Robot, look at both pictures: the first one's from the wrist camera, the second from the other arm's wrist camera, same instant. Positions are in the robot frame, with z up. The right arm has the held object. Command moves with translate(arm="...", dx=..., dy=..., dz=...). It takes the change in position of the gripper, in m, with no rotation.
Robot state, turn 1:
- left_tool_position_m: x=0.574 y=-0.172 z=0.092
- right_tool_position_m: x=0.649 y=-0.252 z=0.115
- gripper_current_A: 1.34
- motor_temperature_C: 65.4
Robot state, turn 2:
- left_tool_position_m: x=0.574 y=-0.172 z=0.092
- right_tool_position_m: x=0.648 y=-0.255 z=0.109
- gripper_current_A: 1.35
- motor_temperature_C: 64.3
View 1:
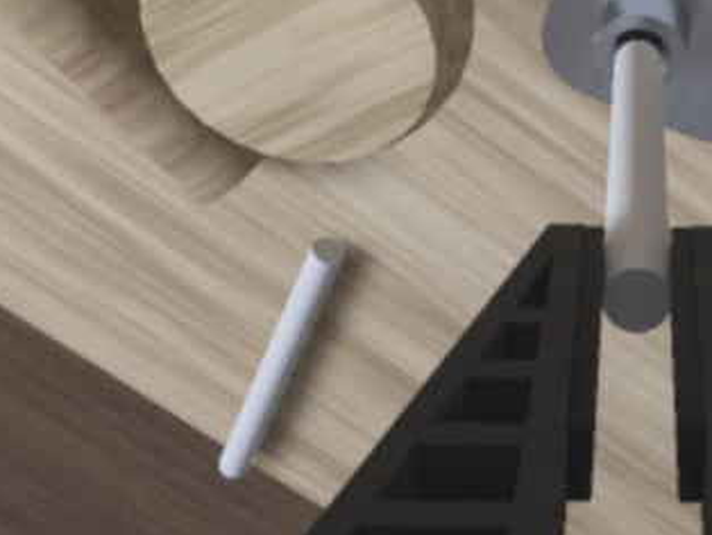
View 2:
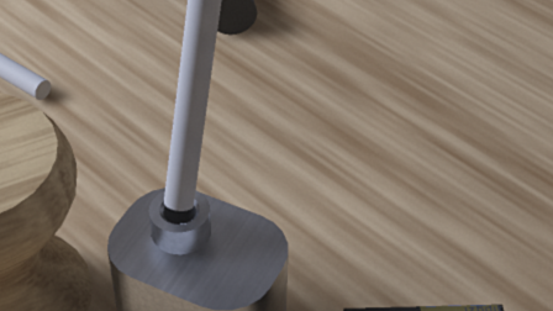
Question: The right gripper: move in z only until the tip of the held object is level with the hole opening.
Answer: translate(arm="right", dx=0.000, dy=0.000, dz=-0.002)
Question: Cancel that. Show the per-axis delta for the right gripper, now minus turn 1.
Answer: x=-0.001 y=-0.003 z=-0.006
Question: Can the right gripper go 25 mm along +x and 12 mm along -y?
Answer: translate(arm="right", dx=0.025, dy=-0.012, dz=0.000)
